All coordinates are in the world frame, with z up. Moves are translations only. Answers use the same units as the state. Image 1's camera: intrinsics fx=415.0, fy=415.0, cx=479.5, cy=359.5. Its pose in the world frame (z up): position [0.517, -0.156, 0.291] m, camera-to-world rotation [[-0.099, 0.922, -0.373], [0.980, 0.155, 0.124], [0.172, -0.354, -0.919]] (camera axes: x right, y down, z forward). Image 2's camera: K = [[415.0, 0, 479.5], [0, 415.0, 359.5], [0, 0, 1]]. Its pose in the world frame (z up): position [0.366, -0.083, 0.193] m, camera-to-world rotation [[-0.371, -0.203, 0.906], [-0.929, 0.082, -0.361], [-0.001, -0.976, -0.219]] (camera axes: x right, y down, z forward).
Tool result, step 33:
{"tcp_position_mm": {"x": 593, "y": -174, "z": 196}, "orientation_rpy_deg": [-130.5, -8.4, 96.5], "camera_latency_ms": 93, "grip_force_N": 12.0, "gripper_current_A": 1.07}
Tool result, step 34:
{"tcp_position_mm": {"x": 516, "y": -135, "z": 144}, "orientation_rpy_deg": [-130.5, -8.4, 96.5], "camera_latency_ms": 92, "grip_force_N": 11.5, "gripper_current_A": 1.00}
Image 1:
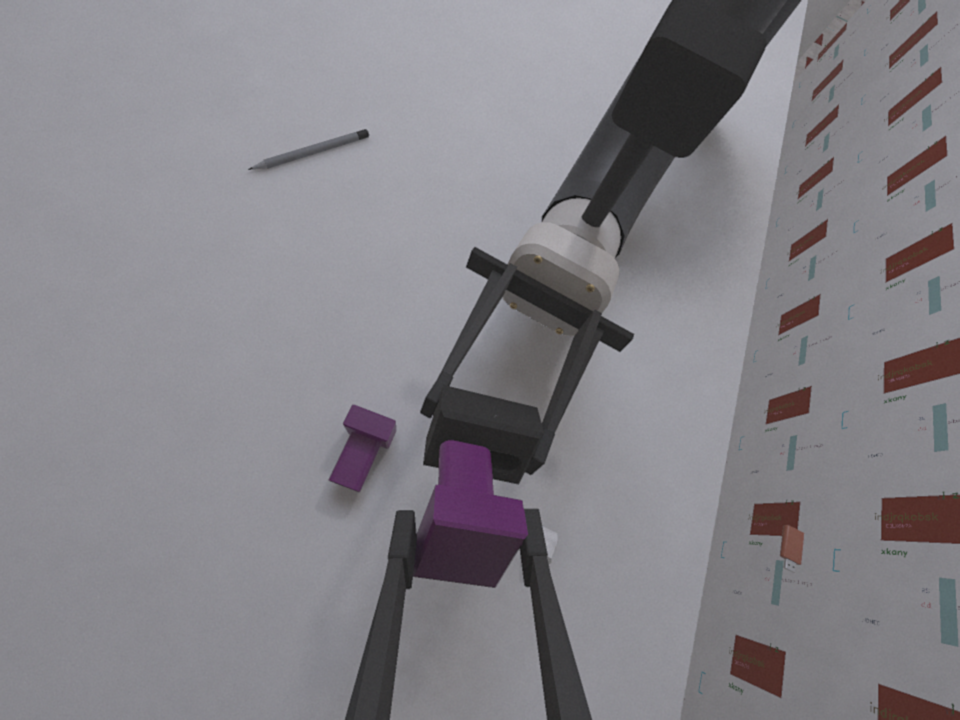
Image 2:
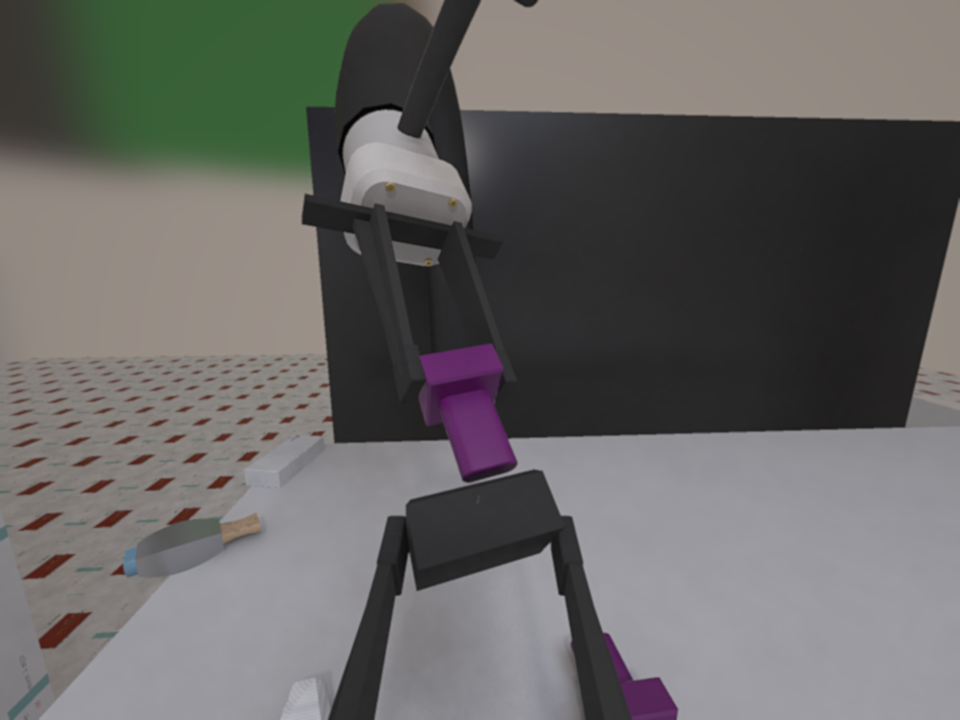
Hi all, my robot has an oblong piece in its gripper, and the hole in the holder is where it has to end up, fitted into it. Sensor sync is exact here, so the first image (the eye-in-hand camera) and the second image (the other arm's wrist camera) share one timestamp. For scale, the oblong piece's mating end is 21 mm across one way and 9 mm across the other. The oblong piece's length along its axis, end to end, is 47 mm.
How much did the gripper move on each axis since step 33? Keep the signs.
{"x": -77, "y": 39, "z": -52}
